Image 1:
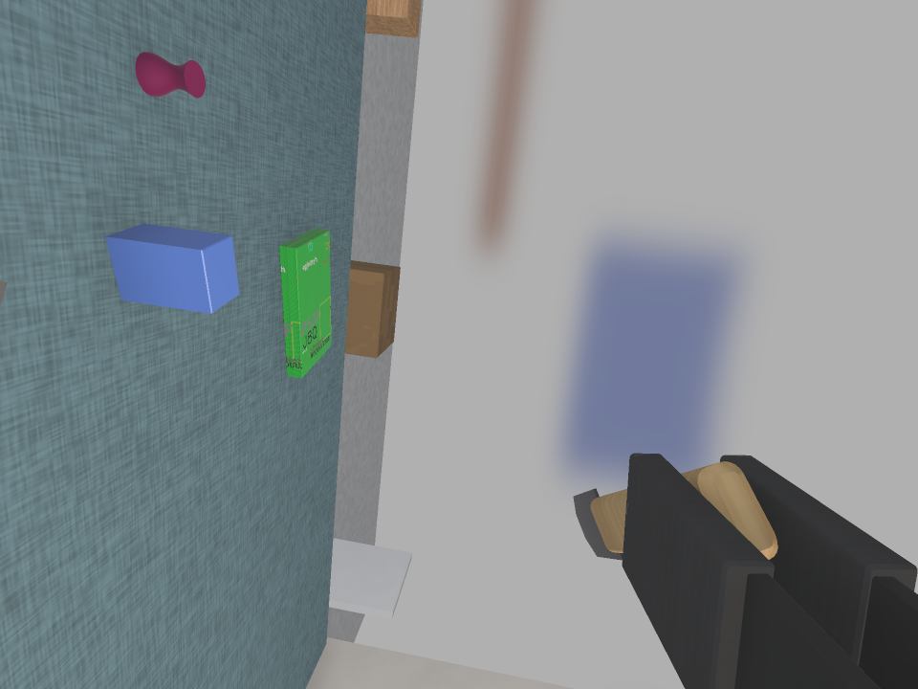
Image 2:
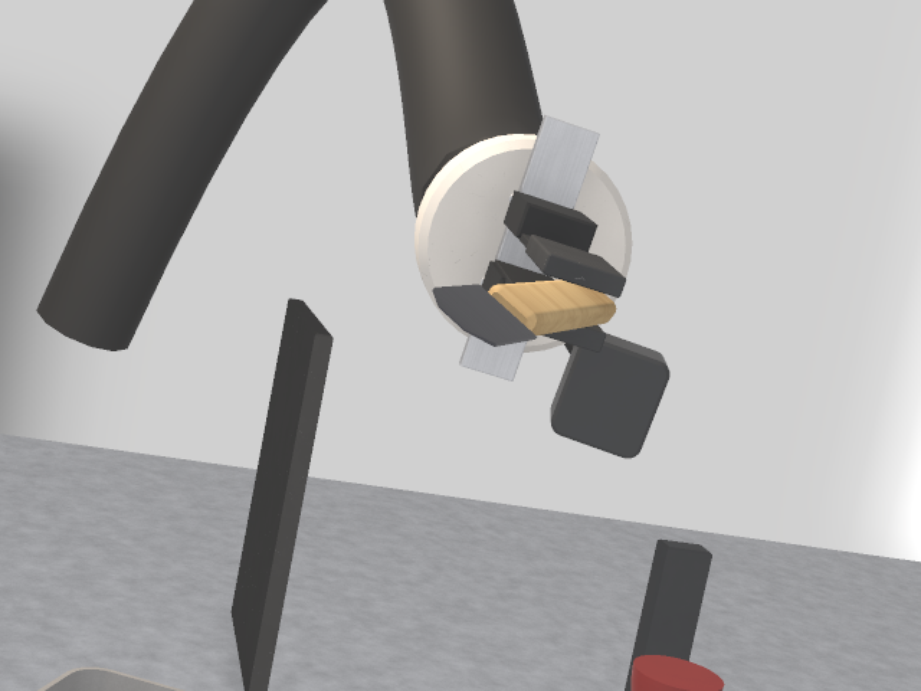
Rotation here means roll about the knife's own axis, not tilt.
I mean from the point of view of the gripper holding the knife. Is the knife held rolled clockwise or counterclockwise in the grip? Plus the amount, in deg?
19° counterclockwise

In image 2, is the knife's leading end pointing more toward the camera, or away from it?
Toward

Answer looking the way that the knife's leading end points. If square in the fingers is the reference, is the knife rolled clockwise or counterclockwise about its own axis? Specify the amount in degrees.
19° counterclockwise

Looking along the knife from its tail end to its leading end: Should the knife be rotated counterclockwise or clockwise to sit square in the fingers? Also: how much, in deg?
19° clockwise

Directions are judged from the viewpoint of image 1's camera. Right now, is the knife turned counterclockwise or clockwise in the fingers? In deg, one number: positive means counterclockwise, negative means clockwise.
19
